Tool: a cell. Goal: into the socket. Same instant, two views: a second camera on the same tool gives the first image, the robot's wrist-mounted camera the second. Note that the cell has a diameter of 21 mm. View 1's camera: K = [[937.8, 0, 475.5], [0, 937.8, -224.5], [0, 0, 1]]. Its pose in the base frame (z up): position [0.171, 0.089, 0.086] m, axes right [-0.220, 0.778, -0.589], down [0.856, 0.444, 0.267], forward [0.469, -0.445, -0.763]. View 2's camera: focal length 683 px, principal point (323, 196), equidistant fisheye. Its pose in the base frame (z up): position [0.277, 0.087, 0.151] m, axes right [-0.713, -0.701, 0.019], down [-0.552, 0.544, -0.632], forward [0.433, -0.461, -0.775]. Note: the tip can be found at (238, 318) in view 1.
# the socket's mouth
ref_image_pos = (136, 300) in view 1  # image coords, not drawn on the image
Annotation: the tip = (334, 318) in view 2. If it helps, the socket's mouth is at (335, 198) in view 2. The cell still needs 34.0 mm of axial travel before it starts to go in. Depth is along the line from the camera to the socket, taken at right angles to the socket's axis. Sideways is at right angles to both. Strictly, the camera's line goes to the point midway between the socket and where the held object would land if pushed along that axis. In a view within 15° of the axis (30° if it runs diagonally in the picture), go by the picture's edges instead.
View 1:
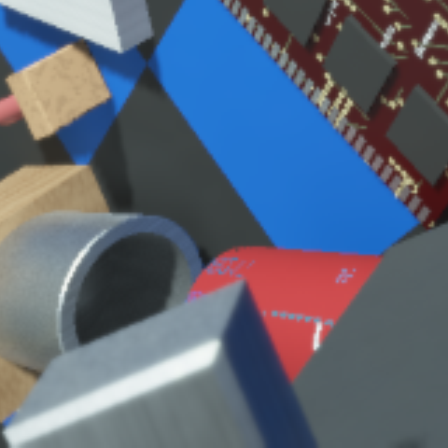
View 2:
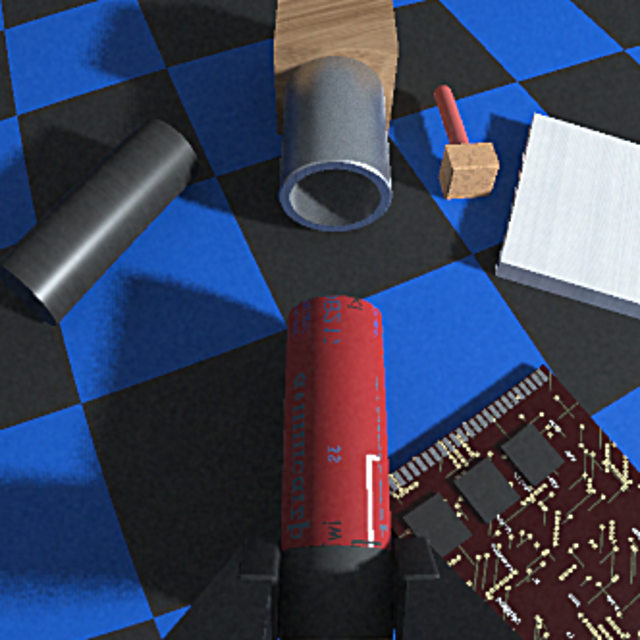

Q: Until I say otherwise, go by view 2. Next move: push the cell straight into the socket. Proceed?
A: Yes. It's lined up and straight, so push it straight in.
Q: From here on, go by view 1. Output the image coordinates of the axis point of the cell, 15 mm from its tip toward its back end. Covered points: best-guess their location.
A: (292, 327)
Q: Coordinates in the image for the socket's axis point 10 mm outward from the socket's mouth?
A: (162, 305)
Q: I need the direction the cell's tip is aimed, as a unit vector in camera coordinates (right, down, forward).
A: [-0.71, 0.28, 0.65]
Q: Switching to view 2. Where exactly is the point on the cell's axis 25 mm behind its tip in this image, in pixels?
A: (335, 423)
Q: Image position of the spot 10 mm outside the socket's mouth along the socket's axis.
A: (335, 231)
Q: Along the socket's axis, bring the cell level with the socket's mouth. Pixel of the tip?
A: (333, 199)
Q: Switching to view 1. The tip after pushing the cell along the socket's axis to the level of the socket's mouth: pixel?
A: (138, 301)
